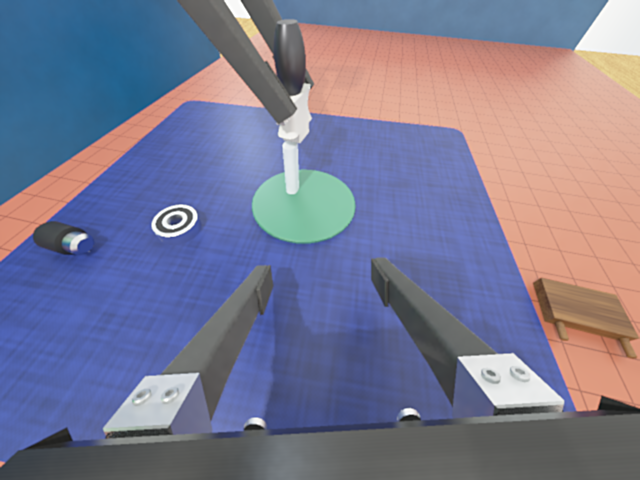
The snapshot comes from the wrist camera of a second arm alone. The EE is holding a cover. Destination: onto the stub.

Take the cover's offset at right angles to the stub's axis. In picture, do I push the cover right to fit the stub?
No
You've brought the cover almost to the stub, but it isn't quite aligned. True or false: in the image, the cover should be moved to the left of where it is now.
True
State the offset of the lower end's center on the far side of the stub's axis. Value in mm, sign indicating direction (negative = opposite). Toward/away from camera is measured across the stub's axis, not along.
8.0
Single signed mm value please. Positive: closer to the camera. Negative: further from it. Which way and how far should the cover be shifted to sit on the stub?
8.0
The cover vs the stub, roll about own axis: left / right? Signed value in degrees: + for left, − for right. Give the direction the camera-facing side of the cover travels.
6
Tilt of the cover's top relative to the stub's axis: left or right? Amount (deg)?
left, 2°
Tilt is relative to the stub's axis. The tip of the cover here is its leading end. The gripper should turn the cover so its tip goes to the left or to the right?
So the tip goes to the left.
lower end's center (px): (296, 135)
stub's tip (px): (290, 144)
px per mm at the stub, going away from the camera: 0.6
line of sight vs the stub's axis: 59°
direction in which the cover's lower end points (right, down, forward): [0.01, 0.63, 0.78]
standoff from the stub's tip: 3.7 mm
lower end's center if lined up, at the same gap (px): (289, 140)
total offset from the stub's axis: 10.0 mm
